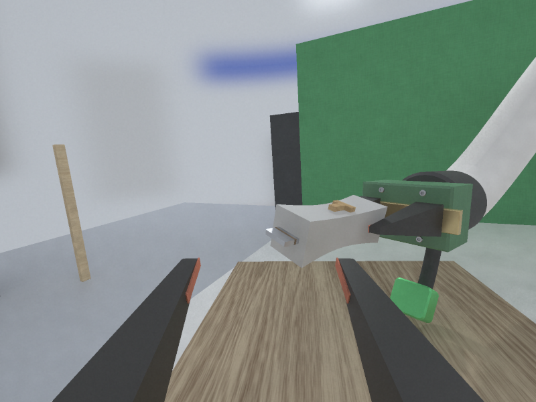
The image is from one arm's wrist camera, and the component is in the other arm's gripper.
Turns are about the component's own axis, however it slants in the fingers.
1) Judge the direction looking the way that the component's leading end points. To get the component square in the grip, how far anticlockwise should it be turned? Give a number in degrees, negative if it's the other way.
-12

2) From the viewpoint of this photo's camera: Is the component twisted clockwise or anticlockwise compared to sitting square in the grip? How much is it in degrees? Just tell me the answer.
clockwise, 12°
